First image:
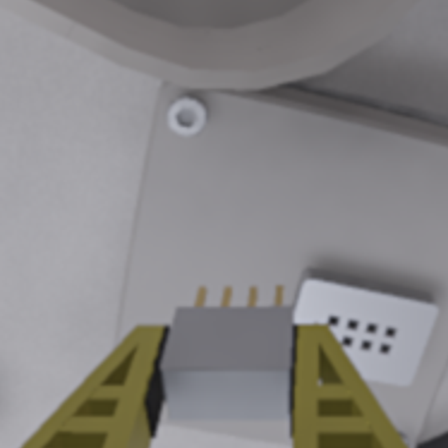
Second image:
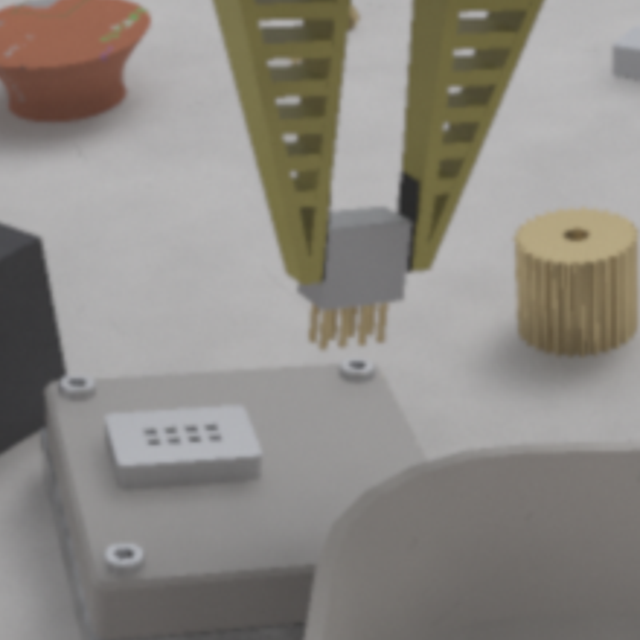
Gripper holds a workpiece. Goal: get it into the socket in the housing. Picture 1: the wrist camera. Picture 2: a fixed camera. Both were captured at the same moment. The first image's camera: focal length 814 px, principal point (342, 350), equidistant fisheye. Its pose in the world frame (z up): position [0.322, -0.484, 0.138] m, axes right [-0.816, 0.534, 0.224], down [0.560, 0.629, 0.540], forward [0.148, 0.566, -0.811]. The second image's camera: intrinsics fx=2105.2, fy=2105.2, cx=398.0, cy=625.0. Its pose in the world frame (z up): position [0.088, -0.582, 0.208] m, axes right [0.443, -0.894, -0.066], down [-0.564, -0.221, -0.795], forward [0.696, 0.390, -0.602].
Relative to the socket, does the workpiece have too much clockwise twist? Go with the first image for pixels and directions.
No.

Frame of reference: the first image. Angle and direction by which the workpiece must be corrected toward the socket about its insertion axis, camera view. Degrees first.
15° clockwise

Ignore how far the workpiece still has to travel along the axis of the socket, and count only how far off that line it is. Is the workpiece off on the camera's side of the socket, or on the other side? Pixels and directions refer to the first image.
the camera's side

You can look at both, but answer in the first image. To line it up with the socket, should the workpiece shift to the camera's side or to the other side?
the other side

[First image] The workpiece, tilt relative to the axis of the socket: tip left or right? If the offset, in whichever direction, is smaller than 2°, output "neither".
right

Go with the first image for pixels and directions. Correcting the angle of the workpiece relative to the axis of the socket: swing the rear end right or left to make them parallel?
right
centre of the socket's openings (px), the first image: (359, 335)
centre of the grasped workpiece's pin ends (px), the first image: (242, 300)
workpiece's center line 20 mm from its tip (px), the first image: (227, 392)
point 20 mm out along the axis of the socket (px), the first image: (374, 400)
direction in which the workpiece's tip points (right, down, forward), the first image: [-0.02, -0.59, 0.81]
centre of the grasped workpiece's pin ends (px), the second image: (346, 341)
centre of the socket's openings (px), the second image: (182, 434)
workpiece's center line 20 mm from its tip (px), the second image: (356, 221)
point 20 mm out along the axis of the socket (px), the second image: (183, 329)
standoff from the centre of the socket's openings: 2.4 cm
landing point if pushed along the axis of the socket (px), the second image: (338, 468)
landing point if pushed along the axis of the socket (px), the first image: (244, 232)
